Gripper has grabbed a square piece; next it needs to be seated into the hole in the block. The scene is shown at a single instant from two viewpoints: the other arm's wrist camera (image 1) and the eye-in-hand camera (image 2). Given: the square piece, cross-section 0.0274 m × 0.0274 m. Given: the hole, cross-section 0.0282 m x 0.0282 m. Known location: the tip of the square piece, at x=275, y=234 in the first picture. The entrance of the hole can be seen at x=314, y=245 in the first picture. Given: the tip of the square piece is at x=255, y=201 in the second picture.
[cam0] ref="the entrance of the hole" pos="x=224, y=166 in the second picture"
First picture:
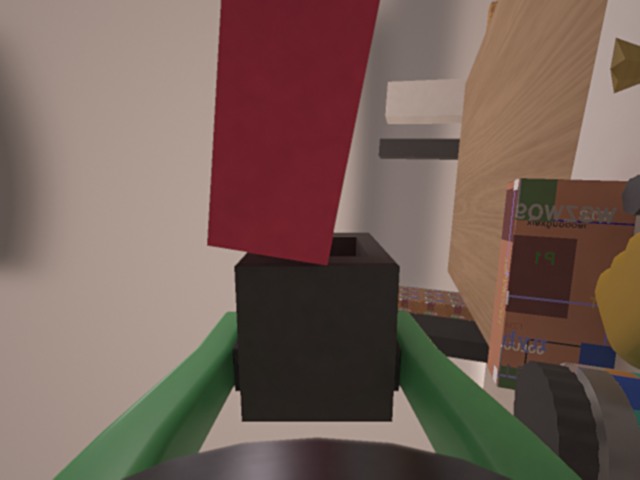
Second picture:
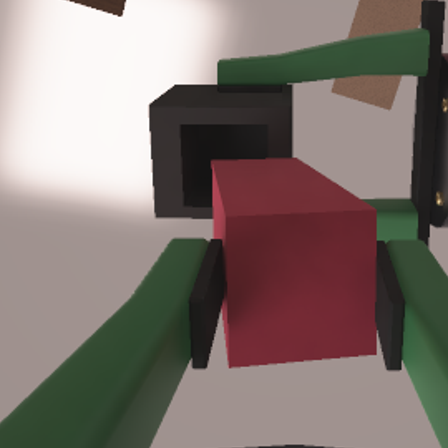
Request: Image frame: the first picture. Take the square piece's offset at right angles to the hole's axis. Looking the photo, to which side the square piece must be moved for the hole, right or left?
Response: Right
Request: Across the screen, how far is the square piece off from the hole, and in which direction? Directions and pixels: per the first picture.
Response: 10.7 mm to the left
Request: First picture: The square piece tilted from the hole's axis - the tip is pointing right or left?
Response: left
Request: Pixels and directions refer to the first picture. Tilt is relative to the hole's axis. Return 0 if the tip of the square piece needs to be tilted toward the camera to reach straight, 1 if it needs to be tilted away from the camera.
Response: 0
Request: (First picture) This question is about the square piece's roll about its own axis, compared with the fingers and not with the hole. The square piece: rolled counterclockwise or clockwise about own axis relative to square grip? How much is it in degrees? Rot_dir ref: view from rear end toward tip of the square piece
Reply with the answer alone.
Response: 1° counterclockwise
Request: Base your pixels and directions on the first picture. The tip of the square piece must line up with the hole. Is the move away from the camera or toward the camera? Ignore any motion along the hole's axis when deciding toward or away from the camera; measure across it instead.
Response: away
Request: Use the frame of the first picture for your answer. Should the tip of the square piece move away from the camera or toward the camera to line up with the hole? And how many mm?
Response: 9.6 mm away
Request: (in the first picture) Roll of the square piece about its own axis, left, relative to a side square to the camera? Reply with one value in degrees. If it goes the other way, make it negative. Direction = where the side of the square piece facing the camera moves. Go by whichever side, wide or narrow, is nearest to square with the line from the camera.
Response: 5
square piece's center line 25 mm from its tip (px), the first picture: x=288, y=136
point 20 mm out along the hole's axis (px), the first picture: x=313, y=176
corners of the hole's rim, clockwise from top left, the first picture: x=272, y=236, x=356, y=236, x=368, y=256, x=258, y=256
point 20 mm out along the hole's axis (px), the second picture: x=216, y=187
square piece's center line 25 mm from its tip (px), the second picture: x=264, y=218
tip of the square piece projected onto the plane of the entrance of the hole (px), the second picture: x=256, y=196
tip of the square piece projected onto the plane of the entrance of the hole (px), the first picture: x=275, y=253
